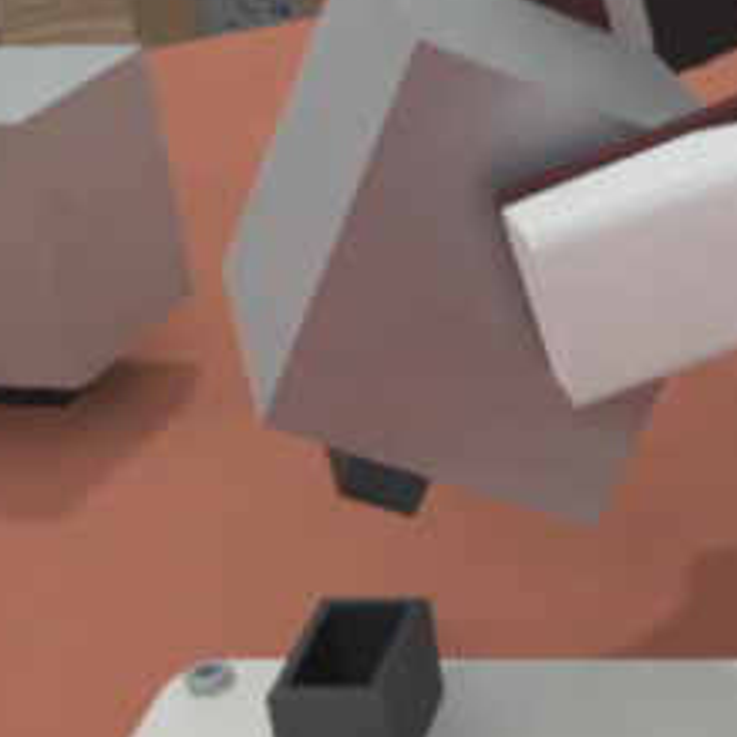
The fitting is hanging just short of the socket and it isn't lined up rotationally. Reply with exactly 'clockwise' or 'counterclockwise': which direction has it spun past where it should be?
counterclockwise
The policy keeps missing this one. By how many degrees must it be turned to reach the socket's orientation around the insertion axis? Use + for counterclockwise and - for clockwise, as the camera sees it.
-23°
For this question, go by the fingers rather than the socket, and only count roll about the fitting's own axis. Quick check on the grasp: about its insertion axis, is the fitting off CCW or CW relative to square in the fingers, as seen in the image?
CW
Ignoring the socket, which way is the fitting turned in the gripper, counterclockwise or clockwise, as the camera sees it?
It's turned clockwise in the gripper.
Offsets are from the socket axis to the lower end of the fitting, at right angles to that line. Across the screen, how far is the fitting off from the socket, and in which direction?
4.7 mm to the right
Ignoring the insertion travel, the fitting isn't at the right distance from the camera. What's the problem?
It's too far from the camera.
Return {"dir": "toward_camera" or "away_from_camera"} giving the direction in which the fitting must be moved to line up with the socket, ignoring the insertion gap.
{"dir": "toward_camera"}
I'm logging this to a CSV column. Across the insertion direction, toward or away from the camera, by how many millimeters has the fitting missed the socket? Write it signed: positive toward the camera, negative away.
-10.7
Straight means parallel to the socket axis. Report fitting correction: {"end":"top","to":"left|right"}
{"end":"top","to":"left"}
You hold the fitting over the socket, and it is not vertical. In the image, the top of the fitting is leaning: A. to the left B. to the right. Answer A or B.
B
